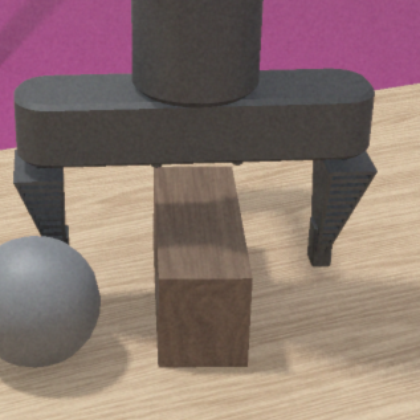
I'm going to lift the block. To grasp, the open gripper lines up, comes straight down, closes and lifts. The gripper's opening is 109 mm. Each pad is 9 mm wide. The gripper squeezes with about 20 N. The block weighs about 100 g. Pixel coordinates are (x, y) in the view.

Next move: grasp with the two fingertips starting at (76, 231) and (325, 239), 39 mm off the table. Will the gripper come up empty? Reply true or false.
false
